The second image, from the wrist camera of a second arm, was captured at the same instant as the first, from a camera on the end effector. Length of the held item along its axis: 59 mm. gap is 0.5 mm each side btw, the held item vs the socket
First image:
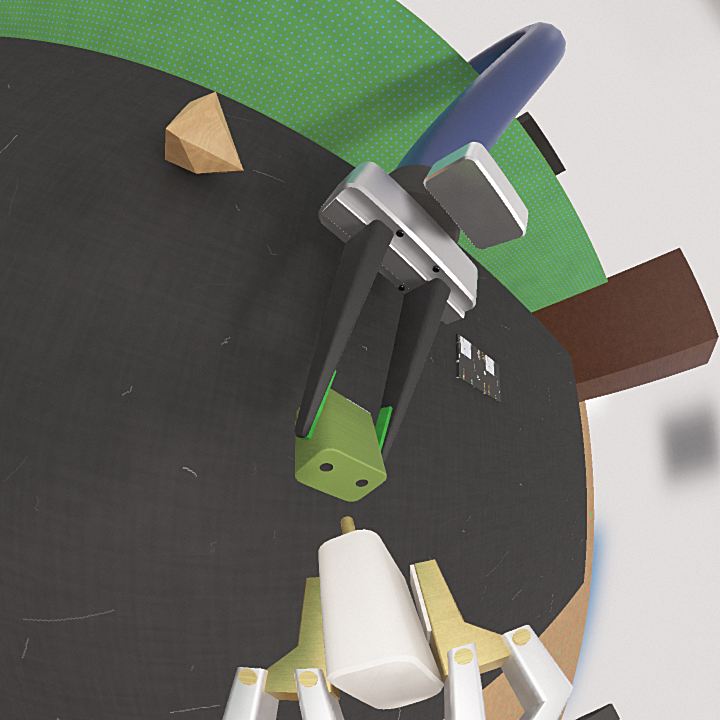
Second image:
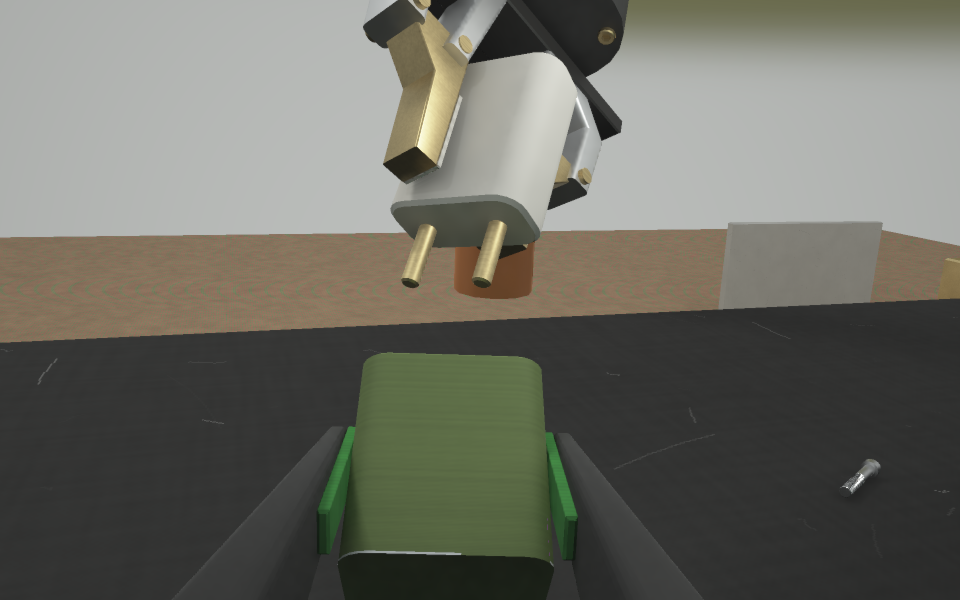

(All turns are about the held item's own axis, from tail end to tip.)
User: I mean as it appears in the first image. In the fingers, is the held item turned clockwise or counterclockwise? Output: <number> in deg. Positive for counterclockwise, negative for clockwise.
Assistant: 16
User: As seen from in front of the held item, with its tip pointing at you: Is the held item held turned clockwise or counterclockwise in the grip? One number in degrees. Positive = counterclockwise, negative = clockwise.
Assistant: -16
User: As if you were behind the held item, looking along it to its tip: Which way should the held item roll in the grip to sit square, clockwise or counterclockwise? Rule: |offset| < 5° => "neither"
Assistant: Clockwise
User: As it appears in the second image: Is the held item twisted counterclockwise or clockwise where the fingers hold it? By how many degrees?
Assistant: Clockwise, 16°
